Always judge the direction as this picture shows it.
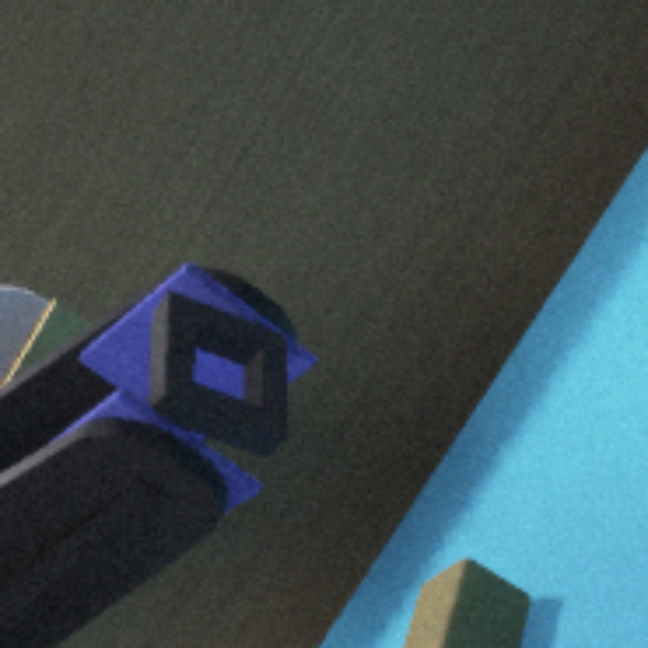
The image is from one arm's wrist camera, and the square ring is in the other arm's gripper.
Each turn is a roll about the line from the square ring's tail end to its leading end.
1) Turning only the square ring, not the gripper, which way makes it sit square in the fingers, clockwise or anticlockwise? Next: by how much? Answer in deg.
17.6° clockwise
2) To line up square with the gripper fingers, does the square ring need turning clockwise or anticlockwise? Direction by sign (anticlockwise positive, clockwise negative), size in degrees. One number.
-17.6
